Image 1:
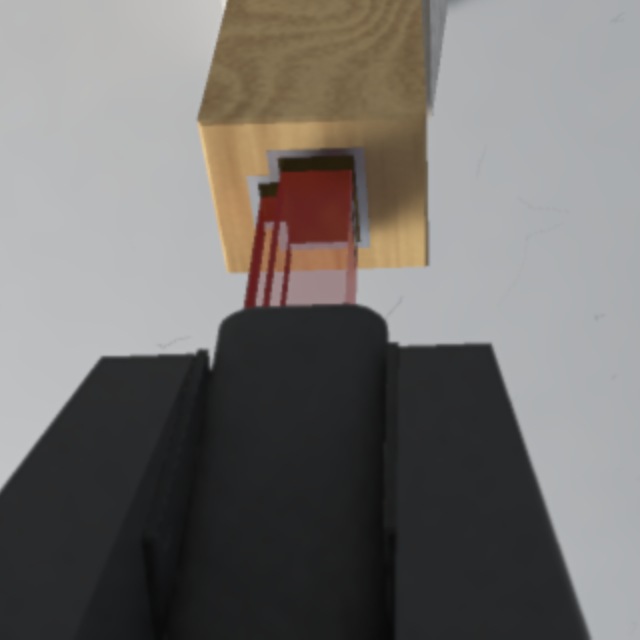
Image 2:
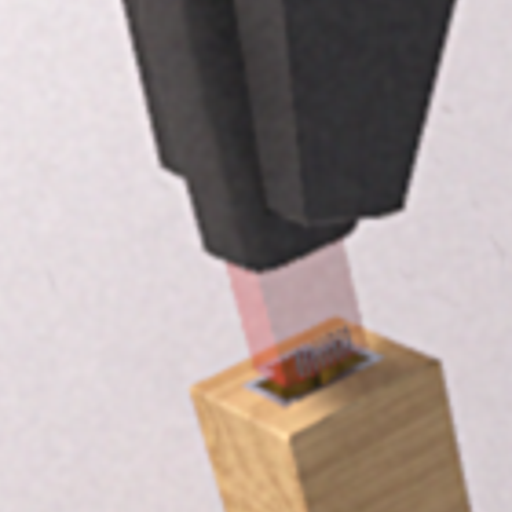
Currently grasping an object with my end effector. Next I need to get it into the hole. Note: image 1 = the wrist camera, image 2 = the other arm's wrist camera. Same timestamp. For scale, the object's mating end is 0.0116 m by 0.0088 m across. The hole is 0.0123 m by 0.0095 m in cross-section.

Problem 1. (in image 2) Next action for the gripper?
It's lined up and straight, so guide it straight in.
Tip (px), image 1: (320, 211)
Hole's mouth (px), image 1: (320, 200)
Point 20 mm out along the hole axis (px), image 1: (304, 399)
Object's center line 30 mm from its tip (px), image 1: (292, 561)
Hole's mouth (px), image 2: (313, 371)
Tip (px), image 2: (311, 360)
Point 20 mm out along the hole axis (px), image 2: (273, 211)
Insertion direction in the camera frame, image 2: [0.14, 0.82, 0.55]
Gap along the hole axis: 1.5 mm
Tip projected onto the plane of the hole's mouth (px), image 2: (314, 371)
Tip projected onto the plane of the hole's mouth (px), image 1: (321, 199)
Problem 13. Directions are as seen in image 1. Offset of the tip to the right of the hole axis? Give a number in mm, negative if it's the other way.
0.1
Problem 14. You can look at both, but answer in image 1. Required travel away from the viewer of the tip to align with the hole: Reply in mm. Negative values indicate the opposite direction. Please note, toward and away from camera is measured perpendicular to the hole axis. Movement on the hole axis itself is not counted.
0.1
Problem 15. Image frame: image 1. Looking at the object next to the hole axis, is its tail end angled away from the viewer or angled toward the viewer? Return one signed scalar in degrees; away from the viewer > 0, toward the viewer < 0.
0.2
